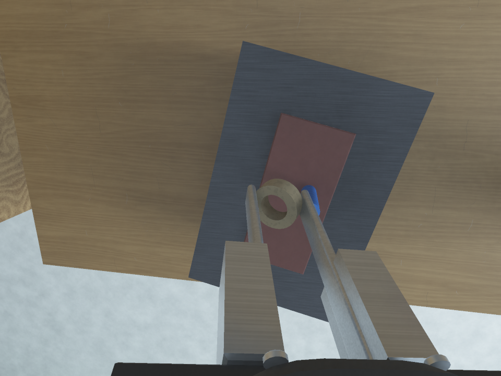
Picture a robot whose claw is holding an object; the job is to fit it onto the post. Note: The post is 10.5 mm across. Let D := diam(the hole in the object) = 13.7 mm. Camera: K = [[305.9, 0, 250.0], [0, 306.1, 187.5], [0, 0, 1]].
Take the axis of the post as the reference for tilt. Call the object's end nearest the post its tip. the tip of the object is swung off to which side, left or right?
right

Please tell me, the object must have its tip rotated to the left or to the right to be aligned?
To the left.

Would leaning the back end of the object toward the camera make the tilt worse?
No

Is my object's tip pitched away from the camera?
No.

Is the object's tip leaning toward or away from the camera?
It's leaning toward the camera.

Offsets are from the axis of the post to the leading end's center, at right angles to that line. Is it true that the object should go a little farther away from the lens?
Yes

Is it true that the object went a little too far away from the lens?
No

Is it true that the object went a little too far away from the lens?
No

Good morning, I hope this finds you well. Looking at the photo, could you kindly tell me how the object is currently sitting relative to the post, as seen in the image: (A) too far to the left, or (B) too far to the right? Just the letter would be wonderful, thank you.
A

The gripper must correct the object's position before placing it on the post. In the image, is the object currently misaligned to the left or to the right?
To the left
